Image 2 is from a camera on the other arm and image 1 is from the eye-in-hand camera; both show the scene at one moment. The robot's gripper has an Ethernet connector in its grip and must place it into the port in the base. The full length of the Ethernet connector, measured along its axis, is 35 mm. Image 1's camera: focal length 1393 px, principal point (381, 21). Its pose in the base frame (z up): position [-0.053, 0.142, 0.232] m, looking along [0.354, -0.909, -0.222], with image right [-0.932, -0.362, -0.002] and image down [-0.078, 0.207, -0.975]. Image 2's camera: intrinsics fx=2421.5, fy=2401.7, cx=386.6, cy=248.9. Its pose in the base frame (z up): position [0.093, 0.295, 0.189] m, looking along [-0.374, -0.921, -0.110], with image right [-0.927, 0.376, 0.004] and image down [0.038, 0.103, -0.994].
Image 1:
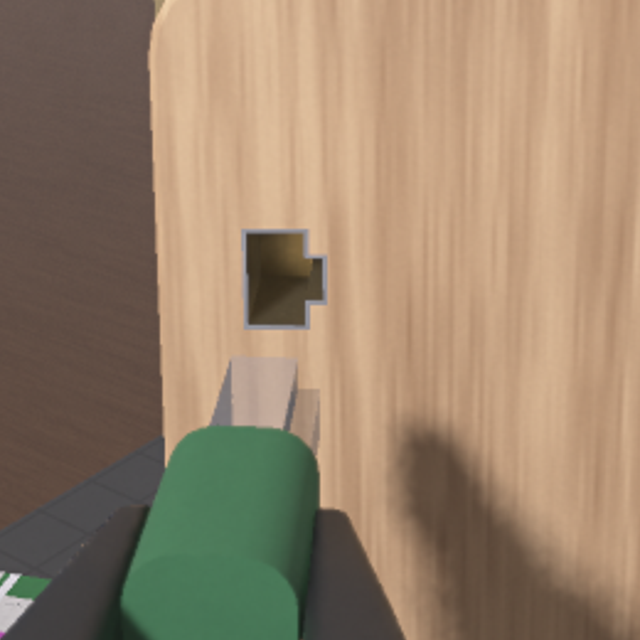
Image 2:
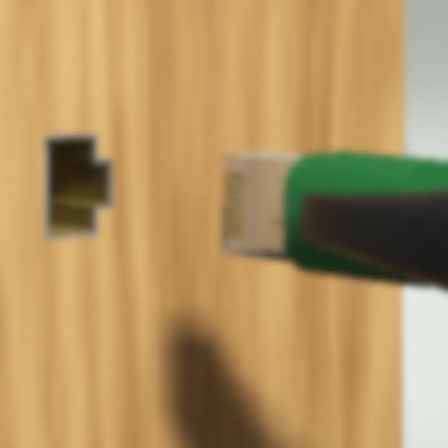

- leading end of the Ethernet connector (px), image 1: (265, 409)
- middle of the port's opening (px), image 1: (275, 279)
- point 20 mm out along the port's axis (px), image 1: (258, 353)
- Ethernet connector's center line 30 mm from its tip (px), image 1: (219, 597)
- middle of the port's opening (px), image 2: (71, 186)
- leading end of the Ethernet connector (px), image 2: (244, 202)
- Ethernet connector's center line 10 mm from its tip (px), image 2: (298, 208)
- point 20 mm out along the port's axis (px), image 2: (166, 196)
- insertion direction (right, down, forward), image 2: [-0.67, -0.08, 0.74]
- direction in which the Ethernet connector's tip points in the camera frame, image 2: [-0.66, -0.08, 0.75]
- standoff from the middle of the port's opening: 32.2 mm
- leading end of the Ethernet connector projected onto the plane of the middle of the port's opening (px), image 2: (84, 184)
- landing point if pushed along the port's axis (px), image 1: (292, 279)
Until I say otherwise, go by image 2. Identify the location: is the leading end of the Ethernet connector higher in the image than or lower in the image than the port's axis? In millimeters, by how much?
higher, 0.3 mm
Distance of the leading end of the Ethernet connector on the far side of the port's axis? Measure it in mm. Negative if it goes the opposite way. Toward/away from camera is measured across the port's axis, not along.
+2.0
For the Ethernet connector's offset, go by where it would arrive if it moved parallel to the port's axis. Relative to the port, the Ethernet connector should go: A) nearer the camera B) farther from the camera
A
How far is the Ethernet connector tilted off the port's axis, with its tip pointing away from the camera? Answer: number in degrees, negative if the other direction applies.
+1.0
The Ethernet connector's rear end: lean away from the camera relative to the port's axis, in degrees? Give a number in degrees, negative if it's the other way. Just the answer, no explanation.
-1.0
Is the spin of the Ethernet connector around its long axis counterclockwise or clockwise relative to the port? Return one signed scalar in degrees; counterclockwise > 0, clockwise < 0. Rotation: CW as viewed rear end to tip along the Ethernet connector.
-0.9
